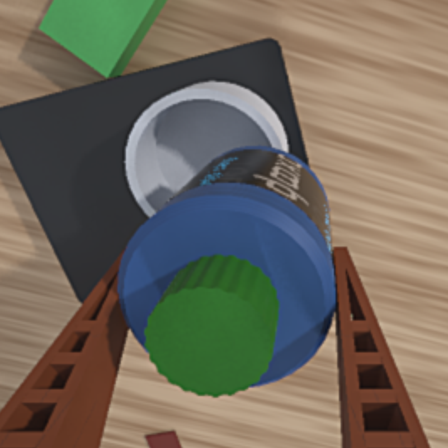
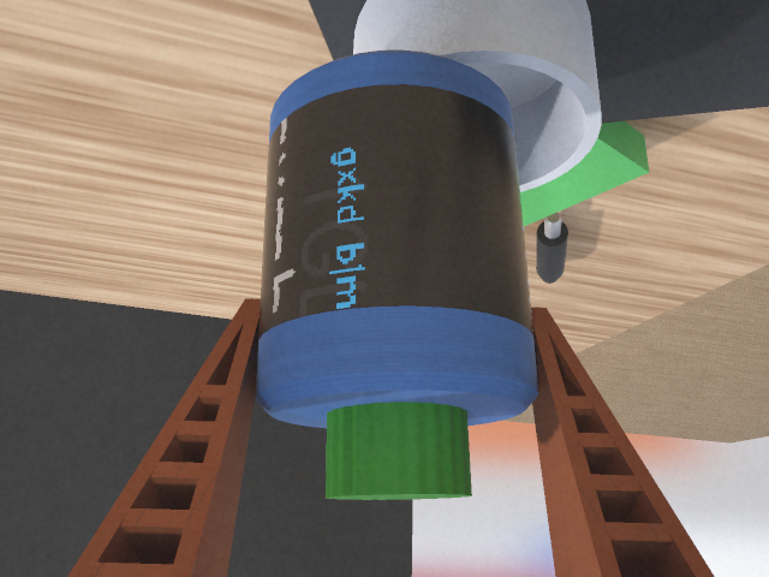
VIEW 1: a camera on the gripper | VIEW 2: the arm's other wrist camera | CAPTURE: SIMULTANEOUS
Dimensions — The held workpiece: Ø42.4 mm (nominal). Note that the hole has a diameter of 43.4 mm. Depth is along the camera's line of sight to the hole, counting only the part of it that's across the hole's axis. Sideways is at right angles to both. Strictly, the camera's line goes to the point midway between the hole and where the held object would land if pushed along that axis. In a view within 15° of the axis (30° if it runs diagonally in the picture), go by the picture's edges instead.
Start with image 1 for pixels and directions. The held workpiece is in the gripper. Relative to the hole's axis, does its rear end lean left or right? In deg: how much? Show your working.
Leading end at [259, 213]
50 mm back along its center line: [225, 300]
If it were straight, that would be at [238, 310]
The difference has a component of 15.5 px left
At about 5.15 px/mm, that's 15.5 / 5.15 = 3.0 mm
Its rear end leans asin(3.0 / 50) = 3° that way, so its leading end points right
=> 3° left
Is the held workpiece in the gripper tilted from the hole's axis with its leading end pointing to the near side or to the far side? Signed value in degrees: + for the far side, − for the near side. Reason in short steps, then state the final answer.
If it were straight, the held workpiece would be seen about 23° from end-on
It's seen about 21° from end-on
Its rear end leans 23 - 21 = 2° to the near side, so its leading end points to the far side
=> 2
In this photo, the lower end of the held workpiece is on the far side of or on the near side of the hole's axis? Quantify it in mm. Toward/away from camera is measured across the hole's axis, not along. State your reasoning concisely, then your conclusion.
Image 1: leading end at [259, 213], hole at [206, 171]
Image 2: leading end at [390, 122], hole at [472, 137]
Let g be the gap along the axis, d the offset away from image 1's camera, and s the offset to the right in image 1
s ≈ 19.7 mm
In image 1 it looks 1.7 mm out along the axis: 0.34 g + 0.92 d - 0.2 s = 1.7
In image 2 it looks -3.5 mm out along the axis: 0.82 g - 0.48 d - 0.31 s = -3.5
Solving: g = 5.6 mm, d = 4.1 mm
=> 4.1 mm to the far side
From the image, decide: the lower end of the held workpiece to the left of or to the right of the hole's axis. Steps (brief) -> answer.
Leading end at [259, 213], hole at [206, 171]
Gap along the axis ≈ 5.6 mm
Pushed straight in, it lands at [260, 206]
Its miss has a component of 64.1 px right
Scale that way ≈ 3.26 px/mm
Offset = 64.1 / 3.26 = 19.7 mm
=> Right
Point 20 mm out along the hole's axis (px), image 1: [191, 192]
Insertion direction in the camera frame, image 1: [-0.01, -0.35, 0.94]
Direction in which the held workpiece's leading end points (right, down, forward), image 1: [0.04, -0.31, 0.95]
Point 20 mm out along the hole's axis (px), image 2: [474, 228]
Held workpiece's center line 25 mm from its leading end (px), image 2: [393, 252]
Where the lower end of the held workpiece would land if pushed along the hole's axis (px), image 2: [391, 96]
